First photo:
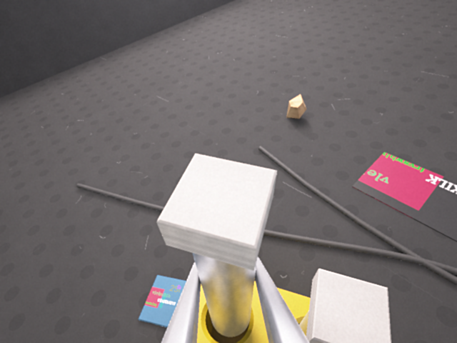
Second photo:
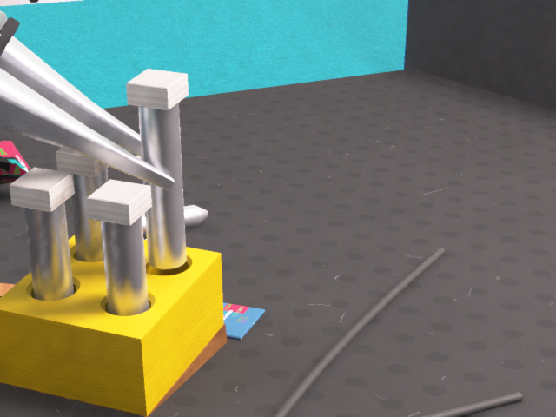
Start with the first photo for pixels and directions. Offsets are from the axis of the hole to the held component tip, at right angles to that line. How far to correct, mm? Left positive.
2 mm
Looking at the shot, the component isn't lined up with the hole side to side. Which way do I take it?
Left
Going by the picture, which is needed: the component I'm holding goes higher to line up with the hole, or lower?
lower
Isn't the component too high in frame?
Yes
